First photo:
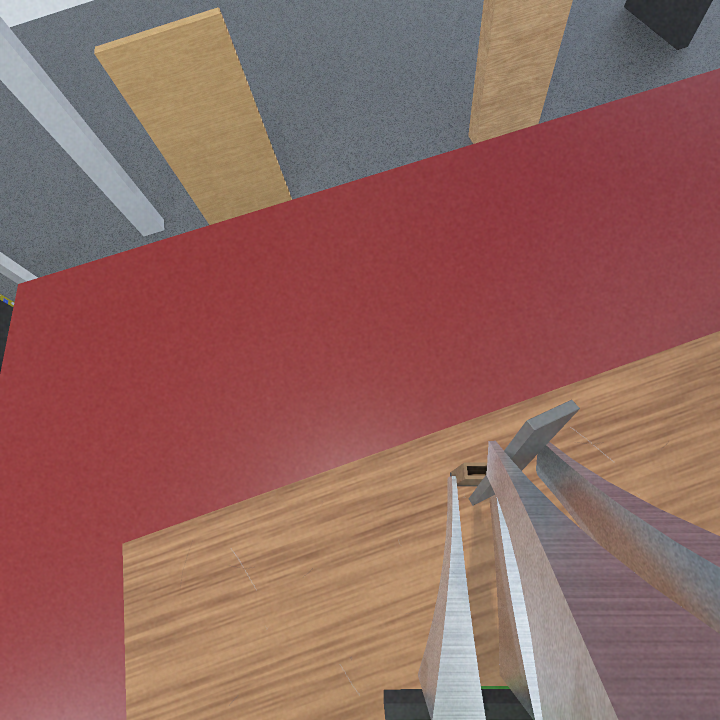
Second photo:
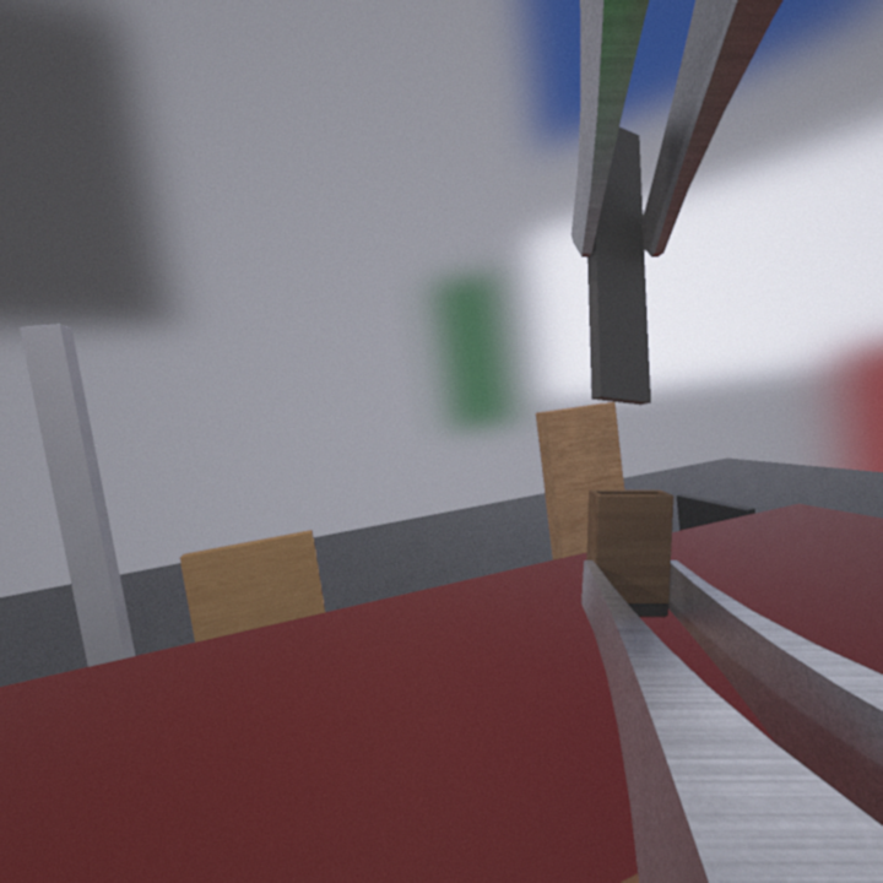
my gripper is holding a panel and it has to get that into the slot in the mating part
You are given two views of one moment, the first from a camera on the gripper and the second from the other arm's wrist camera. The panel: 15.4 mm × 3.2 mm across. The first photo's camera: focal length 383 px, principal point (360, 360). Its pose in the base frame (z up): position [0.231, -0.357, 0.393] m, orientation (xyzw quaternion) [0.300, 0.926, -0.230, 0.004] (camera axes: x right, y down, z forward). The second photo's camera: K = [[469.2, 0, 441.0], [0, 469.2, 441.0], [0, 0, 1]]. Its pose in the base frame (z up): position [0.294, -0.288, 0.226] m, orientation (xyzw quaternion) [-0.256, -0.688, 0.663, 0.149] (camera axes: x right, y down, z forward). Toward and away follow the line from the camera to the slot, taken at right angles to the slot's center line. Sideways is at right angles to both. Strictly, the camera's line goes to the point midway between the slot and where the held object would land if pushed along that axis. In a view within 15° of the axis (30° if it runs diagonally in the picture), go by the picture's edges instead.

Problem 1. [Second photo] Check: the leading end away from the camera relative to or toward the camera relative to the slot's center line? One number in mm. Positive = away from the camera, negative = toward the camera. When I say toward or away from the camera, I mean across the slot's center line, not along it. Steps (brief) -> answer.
The second photo: leading end at (621, 401), slot at (630, 492)
The first photo: leading end at (486, 494), slot at (484, 470)
Let g be the gap along the axis, d the offset away from the second photo's camera, and s the offset to the right in the second photo
s ≈ -2.7 mm
In the second photo it looks 21.0 mm out along the axis: 0.98 g + 0.19 d = 21.0
In the first photo it looks 8.3 mm across the axis (down is positive): -0.68 d + 0.73 s = 8.3
Solving: g = 24.4 mm, d = -15.1 mm
So: -15.1

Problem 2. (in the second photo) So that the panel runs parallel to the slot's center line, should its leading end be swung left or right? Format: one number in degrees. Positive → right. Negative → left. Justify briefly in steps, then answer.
Leading end at (621, 401)
50 mm back along its center line: (614, 199)
If it were straight, that would be at (629, 175)
The difference has a component of 16.1 px left
At about 4.65 px/mm, that's 16.1 / 4.65 = 3.5 mm
Its rear end leans asin(3.5 / 50) = 4° that way, so its leading end points right
So: -4

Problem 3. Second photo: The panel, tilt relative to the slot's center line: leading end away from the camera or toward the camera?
Toward

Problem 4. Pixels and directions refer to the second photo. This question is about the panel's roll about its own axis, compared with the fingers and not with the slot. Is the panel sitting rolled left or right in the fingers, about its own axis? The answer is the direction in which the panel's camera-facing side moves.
Right

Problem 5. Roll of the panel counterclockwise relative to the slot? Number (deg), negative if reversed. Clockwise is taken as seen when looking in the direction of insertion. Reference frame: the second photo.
24
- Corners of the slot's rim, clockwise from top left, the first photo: (466, 465), (501, 465), (502, 475), (467, 475)
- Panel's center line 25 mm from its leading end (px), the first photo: (504, 472)
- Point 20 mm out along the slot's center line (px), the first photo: (497, 463)
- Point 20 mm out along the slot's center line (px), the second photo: (633, 417)
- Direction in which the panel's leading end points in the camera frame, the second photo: [-0.01, 0.99, -0.11]
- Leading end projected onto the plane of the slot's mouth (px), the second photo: (618, 504)
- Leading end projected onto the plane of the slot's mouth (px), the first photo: (471, 499)
